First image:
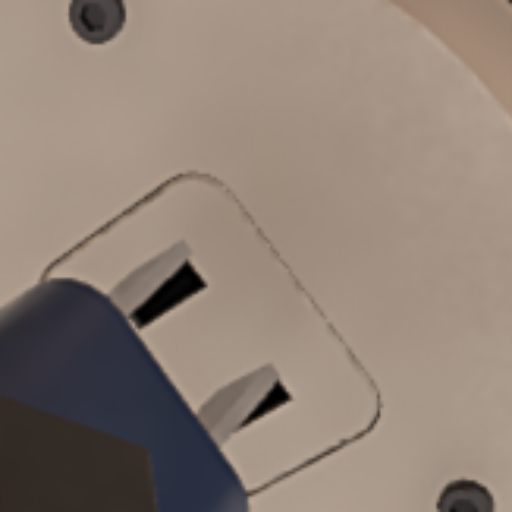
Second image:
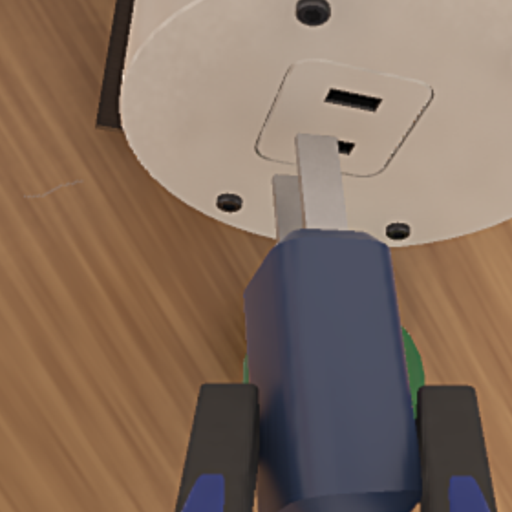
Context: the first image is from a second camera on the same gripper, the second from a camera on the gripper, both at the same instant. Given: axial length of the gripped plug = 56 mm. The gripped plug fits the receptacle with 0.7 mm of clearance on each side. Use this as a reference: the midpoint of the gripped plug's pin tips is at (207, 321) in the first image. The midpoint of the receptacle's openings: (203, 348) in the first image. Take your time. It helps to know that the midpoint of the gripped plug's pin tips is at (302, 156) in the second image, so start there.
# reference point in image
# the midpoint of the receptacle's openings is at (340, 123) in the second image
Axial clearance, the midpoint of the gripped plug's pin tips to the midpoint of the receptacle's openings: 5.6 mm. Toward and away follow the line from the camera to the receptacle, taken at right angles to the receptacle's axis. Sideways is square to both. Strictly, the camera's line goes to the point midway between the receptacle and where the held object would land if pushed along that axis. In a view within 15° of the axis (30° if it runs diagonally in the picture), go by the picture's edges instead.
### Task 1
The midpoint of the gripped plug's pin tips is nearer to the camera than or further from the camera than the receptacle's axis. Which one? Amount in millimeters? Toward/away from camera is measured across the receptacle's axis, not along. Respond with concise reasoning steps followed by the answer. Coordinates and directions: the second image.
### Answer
The second image: leading end at (302, 156), receptacle at (340, 123)
The first image: leading end at (207, 321), receptacle at (203, 348)
Let g be the gap along the axis, d the offset away from the second image's camera, and s the offset to the right in the second image
s ≈ -5.8 mm
In the second image it looks 5.3 mm out along the axis: 0.81 g + 0.58 d + 0.01 s = 5.3
In the first image it looks -1.1 mm across the axis (right is positive): -1.0 d - 0.04 s = -1.1
Solving: g = 5.7 mm, d = 1.3 mm
So: further, 1.3 mm
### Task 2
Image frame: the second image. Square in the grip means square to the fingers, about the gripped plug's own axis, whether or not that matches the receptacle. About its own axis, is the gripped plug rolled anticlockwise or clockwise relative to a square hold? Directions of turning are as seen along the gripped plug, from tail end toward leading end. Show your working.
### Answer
Across its leading end, its midline runs from (283, 155) to (321, 158)
Square in the fingers, that would run from (282, 158) to (322, 155)
So it's rolled about 19° clockwise
So: clockwise
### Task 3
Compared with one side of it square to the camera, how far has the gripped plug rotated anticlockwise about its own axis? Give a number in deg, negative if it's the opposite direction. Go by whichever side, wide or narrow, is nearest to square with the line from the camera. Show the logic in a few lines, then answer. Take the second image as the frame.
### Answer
Across its leading end, its midline runs from (283, 155) to (321, 158)
Square to the camera, that would run from (282, 158) to (322, 154)
So it's rolled about 20° clockwise
So: -20
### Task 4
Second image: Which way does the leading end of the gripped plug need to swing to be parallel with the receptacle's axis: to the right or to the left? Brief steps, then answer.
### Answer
Leading end at (302, 156)
50 mm back along its center line: (336, 482)
If it were straight, that would be at (291, 478)
The difference has a component of 44.8 px to the right
At about 7.62 px/mm, that's 44.8 / 7.62 = 5.9 mm
Its tail end leans asin(5.9 / 50) = 7° that way, so its leading end points to the left
So: right
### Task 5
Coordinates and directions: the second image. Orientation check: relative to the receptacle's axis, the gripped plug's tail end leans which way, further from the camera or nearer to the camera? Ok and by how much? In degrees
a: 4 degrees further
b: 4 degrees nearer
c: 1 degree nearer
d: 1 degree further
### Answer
a
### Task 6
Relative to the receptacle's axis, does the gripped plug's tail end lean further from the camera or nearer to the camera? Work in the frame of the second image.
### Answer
further
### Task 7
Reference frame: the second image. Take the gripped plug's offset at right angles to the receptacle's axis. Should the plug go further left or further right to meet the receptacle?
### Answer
right
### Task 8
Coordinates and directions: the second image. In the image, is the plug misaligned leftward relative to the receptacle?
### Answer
Yes
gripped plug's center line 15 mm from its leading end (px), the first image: (127, 404)
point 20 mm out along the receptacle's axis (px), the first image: (125, 452)
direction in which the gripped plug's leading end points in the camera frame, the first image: [0.52, -0.45, 0.73]
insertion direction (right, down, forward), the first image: [0.41, -0.42, 0.81]
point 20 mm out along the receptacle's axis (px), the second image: (339, 233)
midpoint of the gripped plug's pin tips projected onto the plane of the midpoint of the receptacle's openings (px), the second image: (303, 127)
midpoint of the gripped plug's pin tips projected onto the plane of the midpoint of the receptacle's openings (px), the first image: (227, 295)
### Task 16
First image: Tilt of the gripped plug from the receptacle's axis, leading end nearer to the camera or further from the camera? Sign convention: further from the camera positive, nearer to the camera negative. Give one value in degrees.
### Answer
-7
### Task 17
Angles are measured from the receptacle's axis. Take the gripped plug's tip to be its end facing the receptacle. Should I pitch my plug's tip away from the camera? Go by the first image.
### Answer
Yes.
